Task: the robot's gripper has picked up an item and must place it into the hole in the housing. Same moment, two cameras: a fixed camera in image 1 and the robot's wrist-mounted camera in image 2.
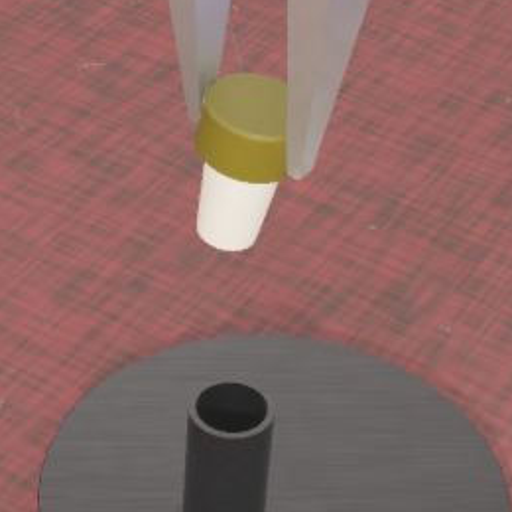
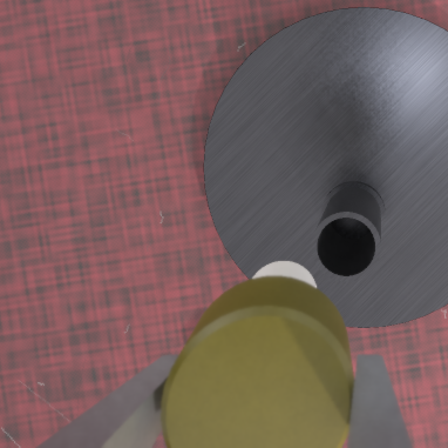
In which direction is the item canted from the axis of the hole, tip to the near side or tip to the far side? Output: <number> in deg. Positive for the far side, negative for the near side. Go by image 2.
6

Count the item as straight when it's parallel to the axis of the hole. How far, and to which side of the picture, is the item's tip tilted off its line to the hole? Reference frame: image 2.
6° to the left

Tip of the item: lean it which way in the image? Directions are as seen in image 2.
Right

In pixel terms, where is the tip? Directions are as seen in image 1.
(226, 229)

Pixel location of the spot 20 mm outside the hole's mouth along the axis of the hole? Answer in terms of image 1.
(235, 353)

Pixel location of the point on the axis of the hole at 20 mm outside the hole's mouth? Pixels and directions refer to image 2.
(341, 269)

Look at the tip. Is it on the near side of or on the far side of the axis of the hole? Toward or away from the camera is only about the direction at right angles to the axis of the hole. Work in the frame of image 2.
near side

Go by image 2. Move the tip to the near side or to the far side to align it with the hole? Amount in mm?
2 mm to the far side

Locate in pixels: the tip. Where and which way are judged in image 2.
(282, 296)

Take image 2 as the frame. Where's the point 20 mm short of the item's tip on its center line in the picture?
(274, 336)

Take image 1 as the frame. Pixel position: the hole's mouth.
(231, 407)

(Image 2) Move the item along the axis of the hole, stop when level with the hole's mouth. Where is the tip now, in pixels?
(314, 229)

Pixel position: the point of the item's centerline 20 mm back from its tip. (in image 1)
(241, 170)

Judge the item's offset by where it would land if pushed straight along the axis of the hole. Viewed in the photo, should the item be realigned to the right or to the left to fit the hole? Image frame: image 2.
Right

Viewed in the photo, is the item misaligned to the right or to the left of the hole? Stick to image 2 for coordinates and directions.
Left

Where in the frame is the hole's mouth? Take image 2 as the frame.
(346, 246)

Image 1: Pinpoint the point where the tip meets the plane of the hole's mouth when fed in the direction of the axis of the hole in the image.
(216, 377)
